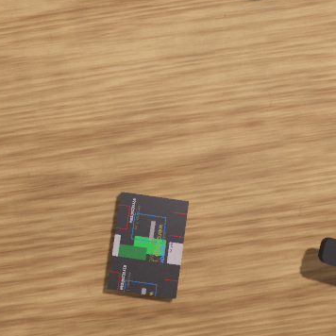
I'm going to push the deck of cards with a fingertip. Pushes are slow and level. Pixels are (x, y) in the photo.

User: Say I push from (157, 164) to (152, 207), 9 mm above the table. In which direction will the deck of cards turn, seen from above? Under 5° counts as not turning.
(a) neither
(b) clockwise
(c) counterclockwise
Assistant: a
